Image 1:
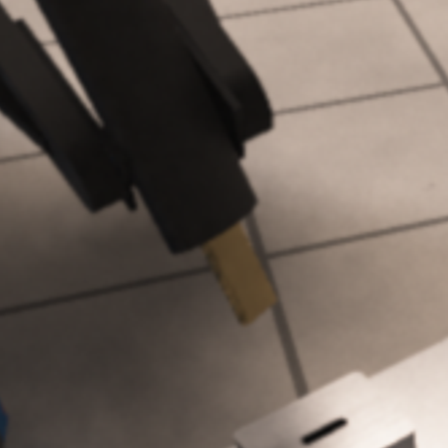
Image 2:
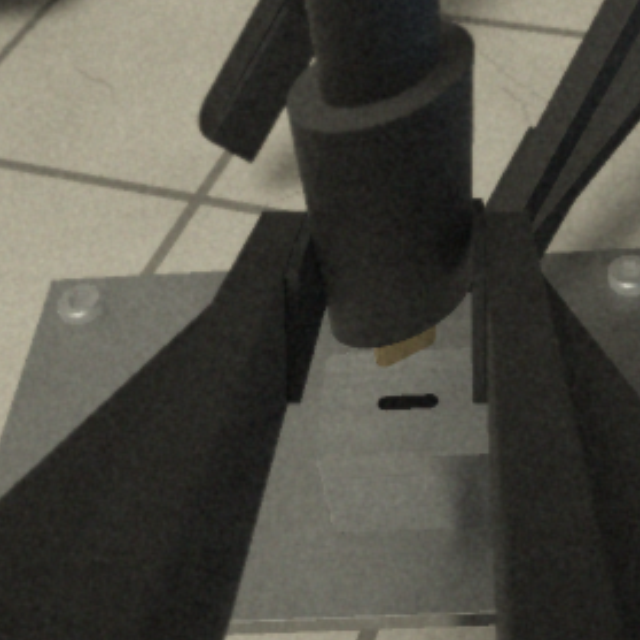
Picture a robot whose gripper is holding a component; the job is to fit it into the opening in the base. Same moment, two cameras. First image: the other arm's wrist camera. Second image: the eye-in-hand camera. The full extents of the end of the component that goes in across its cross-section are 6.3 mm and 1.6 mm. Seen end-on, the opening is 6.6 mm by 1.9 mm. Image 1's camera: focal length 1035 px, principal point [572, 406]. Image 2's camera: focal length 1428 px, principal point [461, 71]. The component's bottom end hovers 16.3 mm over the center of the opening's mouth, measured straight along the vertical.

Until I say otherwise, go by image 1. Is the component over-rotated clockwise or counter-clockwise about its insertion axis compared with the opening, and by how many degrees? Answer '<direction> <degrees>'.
counter-clockwise 28
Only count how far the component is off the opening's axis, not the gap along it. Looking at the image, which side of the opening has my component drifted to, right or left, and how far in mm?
Left, 4 mm
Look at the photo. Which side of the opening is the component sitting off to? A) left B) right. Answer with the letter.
A
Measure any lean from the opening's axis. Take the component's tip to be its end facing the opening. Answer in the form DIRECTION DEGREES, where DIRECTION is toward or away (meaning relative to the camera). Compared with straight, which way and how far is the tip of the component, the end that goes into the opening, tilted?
toward 17
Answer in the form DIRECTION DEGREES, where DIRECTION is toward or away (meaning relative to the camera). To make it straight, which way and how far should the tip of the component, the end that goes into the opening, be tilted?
away 17
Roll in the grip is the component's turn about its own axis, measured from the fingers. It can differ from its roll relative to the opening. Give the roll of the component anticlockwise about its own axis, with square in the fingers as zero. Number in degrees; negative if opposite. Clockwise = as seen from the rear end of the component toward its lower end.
+28
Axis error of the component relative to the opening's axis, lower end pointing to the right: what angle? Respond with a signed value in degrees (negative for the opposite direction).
+12
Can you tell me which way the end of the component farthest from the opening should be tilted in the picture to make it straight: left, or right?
Right
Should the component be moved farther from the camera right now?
No
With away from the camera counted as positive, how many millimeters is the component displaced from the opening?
6 mm
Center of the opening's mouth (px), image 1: [324, 431]
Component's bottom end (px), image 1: [259, 312]
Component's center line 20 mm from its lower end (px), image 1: [180, 156]
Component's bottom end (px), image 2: [405, 349]
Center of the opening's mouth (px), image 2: [408, 402]
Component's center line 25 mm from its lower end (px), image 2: [395, 235]
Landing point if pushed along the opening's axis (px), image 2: [424, 454]
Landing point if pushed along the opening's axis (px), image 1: [284, 408]
